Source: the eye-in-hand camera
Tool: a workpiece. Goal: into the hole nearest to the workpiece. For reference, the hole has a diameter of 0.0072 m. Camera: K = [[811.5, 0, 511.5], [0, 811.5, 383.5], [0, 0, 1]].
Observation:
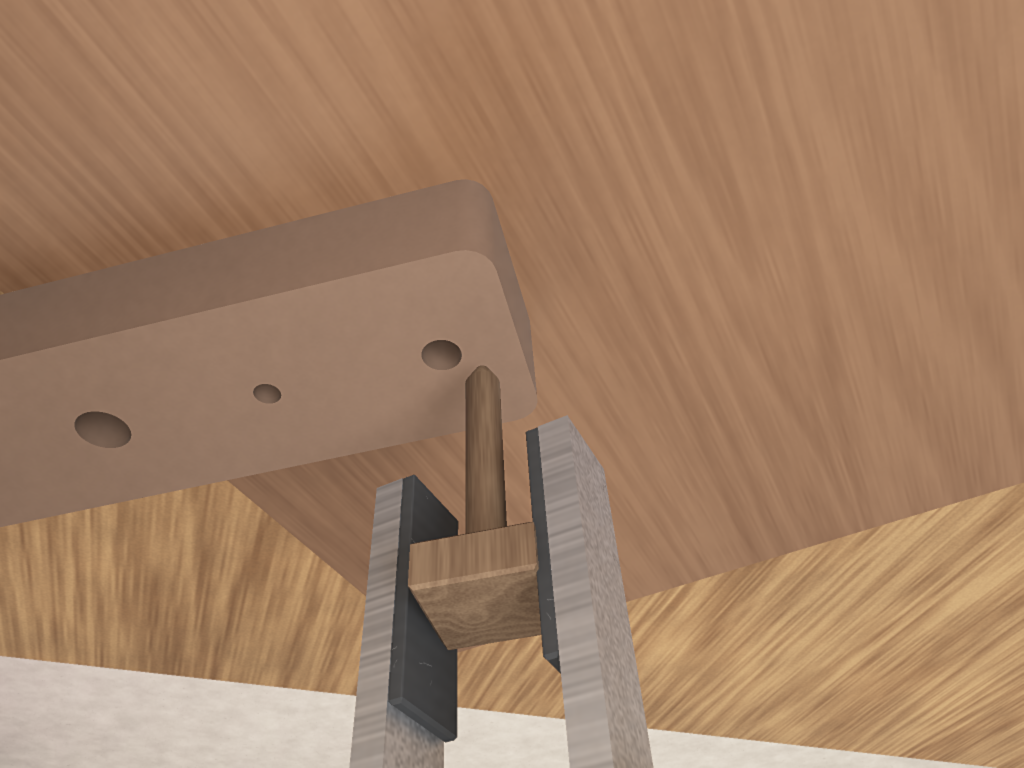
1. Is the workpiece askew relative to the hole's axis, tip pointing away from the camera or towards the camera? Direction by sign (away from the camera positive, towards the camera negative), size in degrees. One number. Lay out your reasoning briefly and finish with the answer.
If it were straight, the workpiece would be seen about 42° from end-on
It's seen about 42° from end-on
Its tail end leans 42 - 42 = 0°
Final answer: 0
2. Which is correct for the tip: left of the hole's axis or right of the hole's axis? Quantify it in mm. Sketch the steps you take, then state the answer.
Tip at (482, 370), hole at (441, 355)
Gap along the axis ≈ 3.0 mm
Pushed straight in, it lands at (481, 359)
Its miss has a component of 40.3 px right
Scale that way ≈ 5.62 px/mm
Offset = 40.3 / 5.62 = 7.2 mm
Final answer: right, 7.2 mm
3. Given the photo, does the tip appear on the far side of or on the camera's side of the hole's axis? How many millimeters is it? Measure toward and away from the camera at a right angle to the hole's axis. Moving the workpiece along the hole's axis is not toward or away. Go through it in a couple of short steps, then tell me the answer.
Tip at (482, 370), hole at (441, 355)
Gap along the axis ≈ 3.0 mm
Pushed straight in, it lands at (481, 359)
Its miss has a component of 3.7 px away from the camera
Scale that way ≈ 4.21 px/mm
Offset = 3.7 / 4.21 = 0.9 mm
Final answer: far side, 0.9 mm
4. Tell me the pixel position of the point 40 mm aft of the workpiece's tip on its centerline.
(487, 561)
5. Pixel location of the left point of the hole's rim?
(421, 355)
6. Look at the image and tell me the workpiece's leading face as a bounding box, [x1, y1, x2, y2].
[475, 365, 488, 374]
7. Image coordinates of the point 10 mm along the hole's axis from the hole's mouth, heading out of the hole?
(440, 394)
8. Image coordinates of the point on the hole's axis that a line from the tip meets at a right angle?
(441, 366)
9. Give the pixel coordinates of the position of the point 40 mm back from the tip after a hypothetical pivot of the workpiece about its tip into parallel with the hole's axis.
(487, 561)
